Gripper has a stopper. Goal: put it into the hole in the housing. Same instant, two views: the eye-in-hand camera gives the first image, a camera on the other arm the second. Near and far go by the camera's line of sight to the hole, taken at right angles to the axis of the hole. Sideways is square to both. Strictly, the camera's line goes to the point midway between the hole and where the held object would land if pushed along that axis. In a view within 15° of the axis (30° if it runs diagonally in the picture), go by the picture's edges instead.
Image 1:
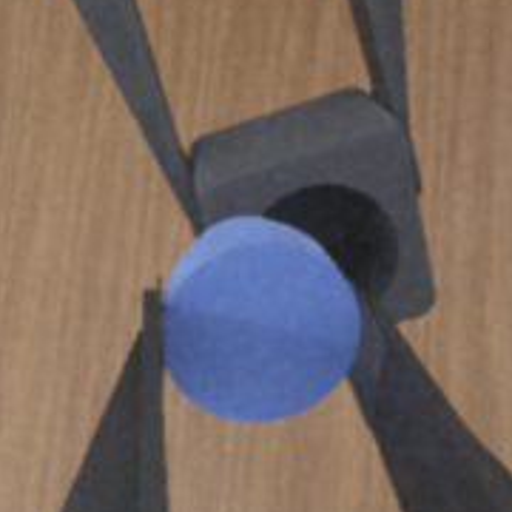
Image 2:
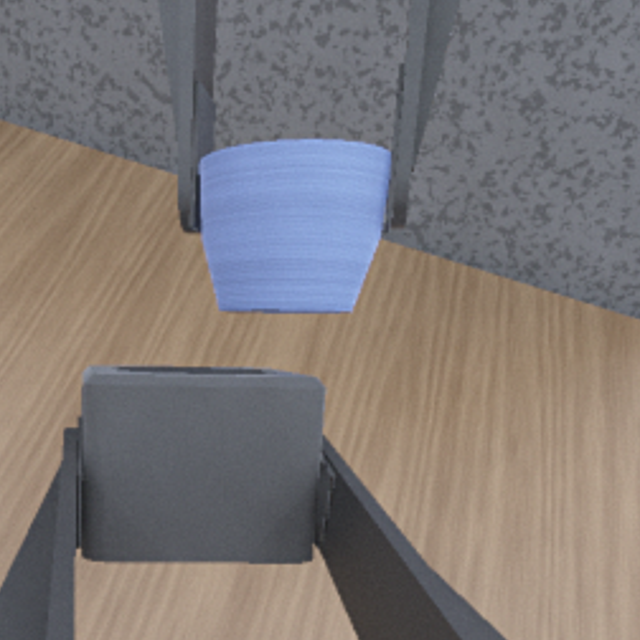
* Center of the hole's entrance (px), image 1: (320, 260)
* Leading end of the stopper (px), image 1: (244, 276)
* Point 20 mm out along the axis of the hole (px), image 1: (344, 309)
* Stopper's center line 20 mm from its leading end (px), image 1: (259, 331)
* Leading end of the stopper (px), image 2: (284, 311)
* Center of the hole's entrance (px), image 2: (193, 370)
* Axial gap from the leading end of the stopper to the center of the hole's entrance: 9.6 mm
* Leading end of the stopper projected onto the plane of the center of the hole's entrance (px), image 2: (280, 372)
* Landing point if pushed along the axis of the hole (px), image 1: (238, 254)
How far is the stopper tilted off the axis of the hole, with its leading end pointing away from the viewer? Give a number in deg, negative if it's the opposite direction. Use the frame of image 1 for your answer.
0
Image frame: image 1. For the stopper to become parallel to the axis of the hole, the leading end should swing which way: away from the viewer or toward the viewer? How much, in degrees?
0 degrees
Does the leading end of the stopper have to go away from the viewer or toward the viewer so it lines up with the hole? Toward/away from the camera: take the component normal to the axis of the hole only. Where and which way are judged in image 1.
Away
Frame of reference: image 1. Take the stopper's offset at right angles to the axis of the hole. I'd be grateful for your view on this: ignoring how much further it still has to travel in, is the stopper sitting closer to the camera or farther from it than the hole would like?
closer
